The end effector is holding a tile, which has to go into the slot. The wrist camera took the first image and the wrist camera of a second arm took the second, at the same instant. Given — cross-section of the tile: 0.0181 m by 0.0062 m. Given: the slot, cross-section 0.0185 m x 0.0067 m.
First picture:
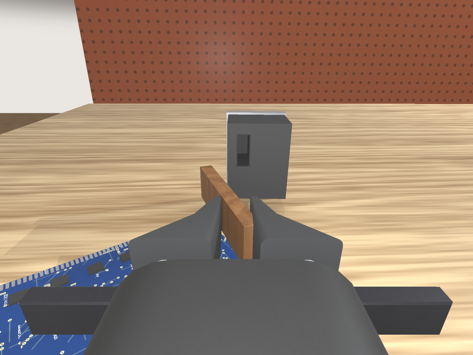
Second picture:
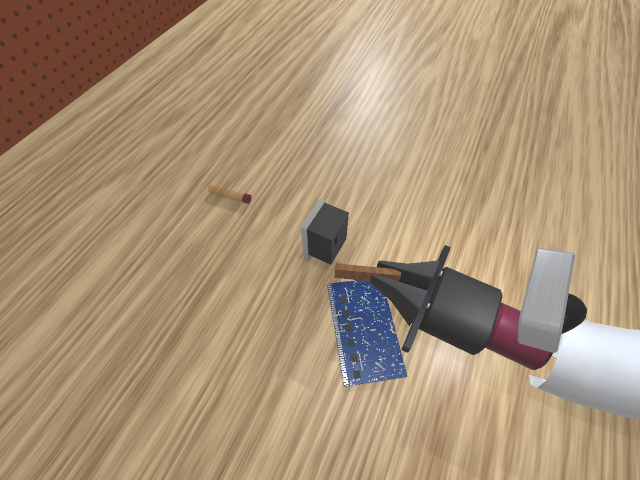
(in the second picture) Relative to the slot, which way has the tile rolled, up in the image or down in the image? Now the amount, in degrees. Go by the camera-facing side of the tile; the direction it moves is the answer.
0.5 degrees down
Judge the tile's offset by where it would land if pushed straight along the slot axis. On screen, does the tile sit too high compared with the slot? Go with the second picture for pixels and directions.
No
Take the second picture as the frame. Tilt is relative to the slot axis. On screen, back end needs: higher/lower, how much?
Lower, 18.6°
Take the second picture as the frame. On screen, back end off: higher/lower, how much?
Higher, 18.6°
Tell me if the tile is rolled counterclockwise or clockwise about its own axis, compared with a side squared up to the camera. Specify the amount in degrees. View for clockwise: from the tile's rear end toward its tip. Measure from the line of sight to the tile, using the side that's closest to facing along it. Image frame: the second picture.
27.1 degrees clockwise
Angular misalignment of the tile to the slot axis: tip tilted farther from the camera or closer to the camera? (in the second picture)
Closer
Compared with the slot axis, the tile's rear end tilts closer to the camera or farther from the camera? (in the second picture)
Farther
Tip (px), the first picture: [206, 181]
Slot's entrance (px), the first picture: [243, 151]
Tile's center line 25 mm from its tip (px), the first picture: [220, 202]
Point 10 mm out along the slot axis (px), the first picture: [243, 157]
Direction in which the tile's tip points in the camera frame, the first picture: [-0.37, -0.38, 0.85]
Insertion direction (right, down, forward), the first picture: [0.00, -0.39, 0.92]
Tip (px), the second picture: [335, 270]
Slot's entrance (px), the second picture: [335, 242]
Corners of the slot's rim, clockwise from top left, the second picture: [337, 234], [337, 244], [334, 250], [334, 239]
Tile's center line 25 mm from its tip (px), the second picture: [361, 273]
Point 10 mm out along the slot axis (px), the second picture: [345, 246]
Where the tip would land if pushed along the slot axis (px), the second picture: [325, 266]
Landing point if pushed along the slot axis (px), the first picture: [207, 174]
